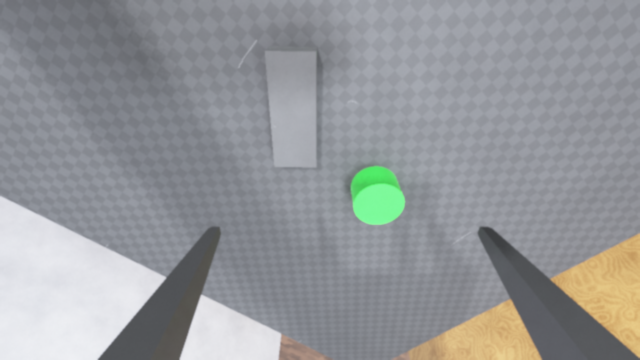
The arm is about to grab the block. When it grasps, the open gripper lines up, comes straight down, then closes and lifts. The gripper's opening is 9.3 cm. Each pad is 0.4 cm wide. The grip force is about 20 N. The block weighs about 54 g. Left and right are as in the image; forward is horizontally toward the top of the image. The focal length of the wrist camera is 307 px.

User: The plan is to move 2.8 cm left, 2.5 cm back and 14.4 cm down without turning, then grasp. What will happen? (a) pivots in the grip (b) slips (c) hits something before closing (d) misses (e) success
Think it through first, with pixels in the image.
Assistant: Open fingertips: (240, 131) and (356, 131)
Their height above the table: 1.1 cm
Way in: clear.
The fingers overlap it by 0.8 cm from their tips.
Width at the pads: 3.4 cm
Once gripped, the pads press on it head-on.
Weight: about 54 g
Center of mass: (294, 110), 1.7 cm horizontally from the middle of where it's gripped
The pads can hold that.
Answer: e
